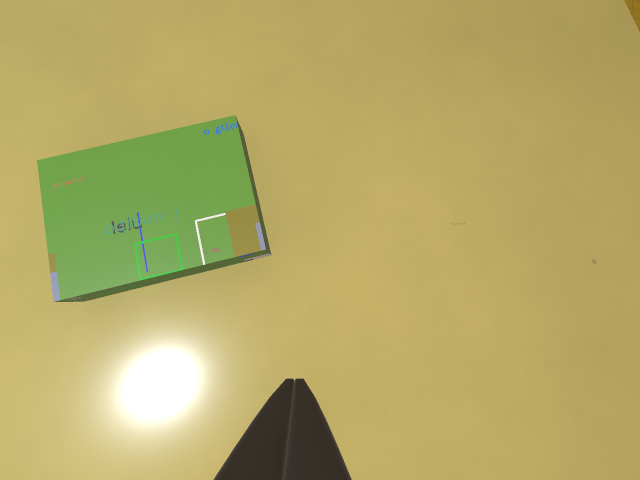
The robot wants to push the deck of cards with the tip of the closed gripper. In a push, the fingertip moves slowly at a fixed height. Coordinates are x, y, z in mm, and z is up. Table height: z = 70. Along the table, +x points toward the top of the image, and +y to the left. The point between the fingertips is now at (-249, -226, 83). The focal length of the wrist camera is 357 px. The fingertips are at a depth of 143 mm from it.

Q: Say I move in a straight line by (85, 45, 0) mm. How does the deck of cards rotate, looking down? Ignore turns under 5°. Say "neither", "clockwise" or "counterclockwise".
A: counterclockwise

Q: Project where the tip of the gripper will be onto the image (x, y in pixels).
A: (194, 191)

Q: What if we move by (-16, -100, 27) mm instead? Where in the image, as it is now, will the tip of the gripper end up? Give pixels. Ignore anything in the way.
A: (604, 470)
